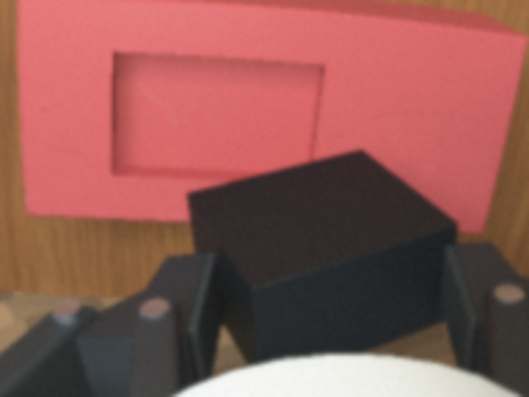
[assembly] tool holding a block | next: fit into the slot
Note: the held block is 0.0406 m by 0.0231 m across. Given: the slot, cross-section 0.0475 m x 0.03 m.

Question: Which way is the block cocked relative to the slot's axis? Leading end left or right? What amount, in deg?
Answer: Left, 18°

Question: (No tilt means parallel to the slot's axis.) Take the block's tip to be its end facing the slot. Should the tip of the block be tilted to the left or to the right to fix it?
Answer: The tip should be tilted to the right.

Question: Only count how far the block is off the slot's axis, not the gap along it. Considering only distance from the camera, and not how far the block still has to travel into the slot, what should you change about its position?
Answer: Move it closer to the camera

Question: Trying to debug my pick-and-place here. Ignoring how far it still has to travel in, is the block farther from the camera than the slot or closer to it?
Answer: Farther

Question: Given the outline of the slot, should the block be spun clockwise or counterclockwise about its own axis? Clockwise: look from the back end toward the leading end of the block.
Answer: Clockwise

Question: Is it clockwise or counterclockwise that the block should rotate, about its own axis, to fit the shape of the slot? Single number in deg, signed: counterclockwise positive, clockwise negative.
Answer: -10

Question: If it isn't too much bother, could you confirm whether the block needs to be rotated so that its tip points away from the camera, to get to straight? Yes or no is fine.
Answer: Yes

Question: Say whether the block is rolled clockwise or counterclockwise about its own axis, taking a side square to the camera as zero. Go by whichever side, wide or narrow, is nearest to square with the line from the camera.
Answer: Clockwise
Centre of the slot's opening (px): [215, 120]
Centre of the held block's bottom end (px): [280, 215]
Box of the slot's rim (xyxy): [111, 51, 325, 185]
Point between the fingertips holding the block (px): [331, 281]
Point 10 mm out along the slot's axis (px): [215, 136]
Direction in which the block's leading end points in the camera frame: [-0.45, -0.45, 0.77]
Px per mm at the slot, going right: 4.4
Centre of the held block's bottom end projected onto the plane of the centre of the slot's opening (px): [274, 185]
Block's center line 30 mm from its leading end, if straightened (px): [296, 293]
